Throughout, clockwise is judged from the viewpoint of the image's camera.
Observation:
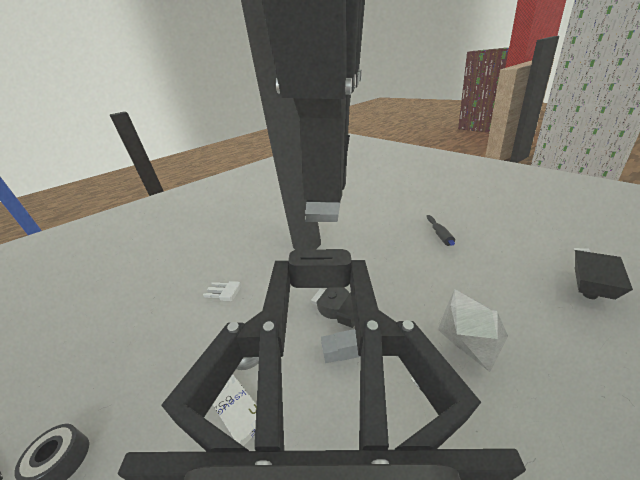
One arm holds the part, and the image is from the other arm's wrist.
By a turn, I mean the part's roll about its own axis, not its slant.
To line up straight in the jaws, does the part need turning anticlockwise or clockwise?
Clockwise

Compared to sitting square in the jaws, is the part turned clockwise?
No
